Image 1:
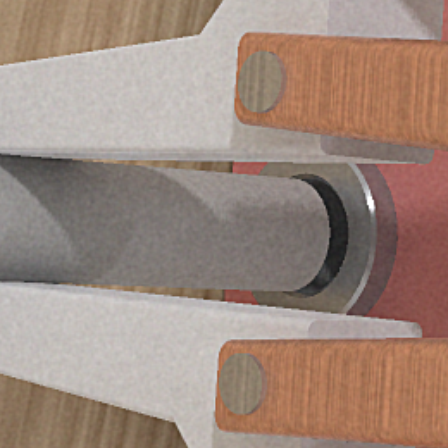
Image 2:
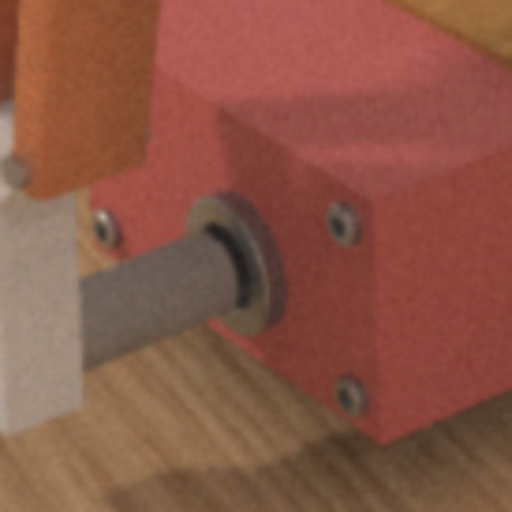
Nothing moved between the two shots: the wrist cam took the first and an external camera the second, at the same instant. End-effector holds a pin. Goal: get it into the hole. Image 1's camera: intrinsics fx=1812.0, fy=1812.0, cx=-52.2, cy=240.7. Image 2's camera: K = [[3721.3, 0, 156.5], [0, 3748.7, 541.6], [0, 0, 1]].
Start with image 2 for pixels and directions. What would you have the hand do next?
It's lined up and straight, so slide it straight in.
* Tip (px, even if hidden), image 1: [295, 235]
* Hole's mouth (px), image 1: [302, 235]
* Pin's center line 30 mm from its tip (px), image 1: [71, 221]
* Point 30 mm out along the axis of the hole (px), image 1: [80, 222]
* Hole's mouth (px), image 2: [224, 267]
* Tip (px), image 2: [217, 270]
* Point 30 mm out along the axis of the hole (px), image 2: [43, 341]
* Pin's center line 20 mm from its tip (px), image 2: [98, 318]
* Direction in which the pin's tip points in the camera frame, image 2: [0.82, -0.36, 0.44]
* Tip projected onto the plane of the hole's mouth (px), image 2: [224, 268]
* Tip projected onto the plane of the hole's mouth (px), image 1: [302, 235]

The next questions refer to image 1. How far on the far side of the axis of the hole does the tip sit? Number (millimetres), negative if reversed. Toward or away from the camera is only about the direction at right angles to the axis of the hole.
0.0
